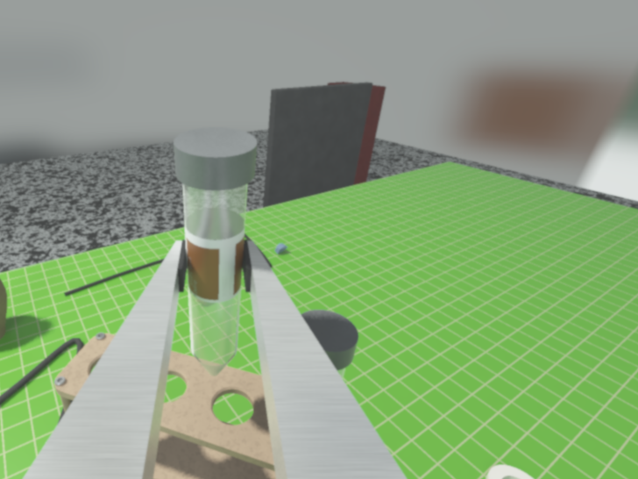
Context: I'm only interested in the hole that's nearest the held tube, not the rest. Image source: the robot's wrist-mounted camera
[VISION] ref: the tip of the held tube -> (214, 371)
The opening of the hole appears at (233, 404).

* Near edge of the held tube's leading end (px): (213, 376)
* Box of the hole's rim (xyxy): [212, 387, 253, 423]
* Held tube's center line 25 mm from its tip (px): (214, 341)
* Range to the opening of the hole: 23.9 cm
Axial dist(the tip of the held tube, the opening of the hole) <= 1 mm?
No
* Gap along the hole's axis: 29.9 mm
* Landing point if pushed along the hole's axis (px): (214, 407)
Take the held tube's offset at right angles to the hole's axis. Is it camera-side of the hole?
Yes.
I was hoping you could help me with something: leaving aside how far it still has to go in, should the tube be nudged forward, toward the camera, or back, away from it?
back
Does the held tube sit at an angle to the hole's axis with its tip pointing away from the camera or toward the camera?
Away
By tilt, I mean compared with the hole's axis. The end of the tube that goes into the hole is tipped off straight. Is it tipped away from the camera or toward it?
away
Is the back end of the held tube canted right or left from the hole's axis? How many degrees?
0°
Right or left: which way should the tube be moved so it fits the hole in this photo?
right
